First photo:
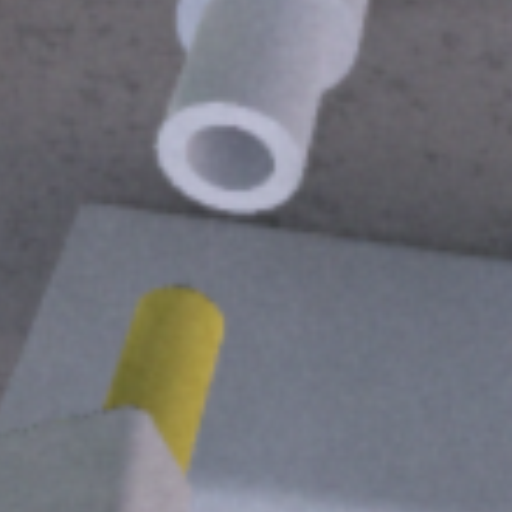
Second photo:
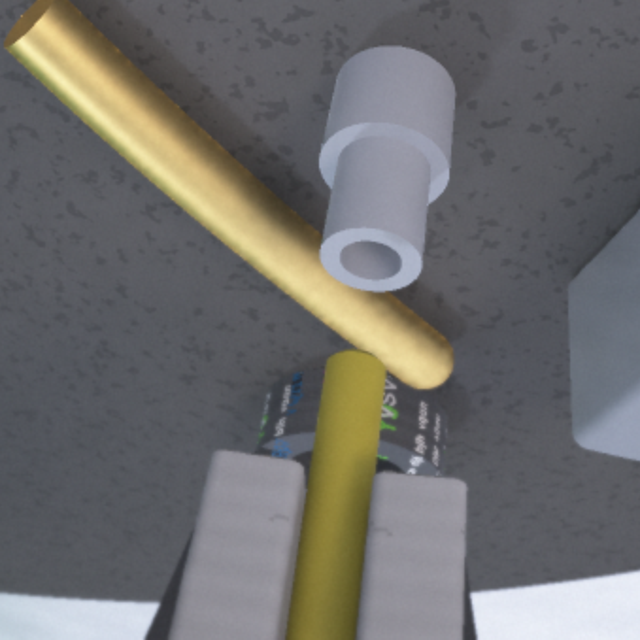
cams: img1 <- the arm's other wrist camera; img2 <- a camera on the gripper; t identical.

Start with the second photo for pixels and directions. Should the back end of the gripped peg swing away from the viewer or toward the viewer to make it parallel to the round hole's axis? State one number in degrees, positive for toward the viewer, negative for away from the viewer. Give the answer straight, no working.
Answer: 0.0
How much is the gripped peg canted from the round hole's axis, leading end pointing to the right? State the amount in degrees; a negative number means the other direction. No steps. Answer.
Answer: 0.2
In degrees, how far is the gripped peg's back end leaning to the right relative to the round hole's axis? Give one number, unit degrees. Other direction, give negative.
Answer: -0.2
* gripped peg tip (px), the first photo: (183, 306)
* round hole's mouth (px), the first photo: (229, 158)
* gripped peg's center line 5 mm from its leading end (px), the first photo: (162, 379)
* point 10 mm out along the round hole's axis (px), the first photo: (193, 280)
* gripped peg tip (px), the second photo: (357, 359)
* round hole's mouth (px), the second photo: (370, 260)
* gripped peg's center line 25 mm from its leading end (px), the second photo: (324, 611)
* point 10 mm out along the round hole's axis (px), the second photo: (359, 342)
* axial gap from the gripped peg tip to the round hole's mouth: 11.8 mm
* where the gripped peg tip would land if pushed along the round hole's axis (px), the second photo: (371, 262)
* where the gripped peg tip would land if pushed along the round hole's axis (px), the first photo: (227, 159)
